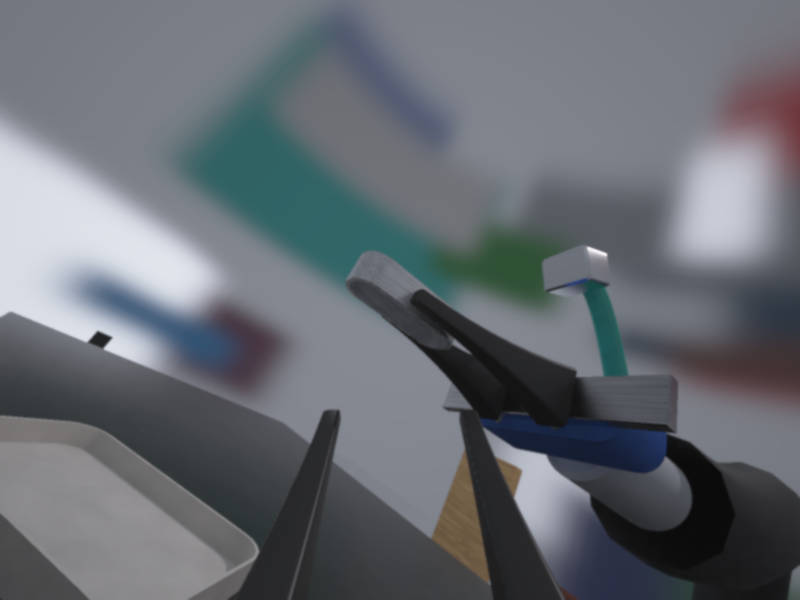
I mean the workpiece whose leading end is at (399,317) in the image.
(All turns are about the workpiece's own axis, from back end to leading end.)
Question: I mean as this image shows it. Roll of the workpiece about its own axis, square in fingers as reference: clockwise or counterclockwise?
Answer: clockwise
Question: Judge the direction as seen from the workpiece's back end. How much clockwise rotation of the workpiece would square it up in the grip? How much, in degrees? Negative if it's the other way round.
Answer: +4
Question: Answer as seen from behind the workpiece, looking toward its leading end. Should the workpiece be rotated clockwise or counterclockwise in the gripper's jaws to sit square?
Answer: clockwise
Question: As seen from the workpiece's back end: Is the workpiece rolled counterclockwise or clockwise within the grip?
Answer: counterclockwise
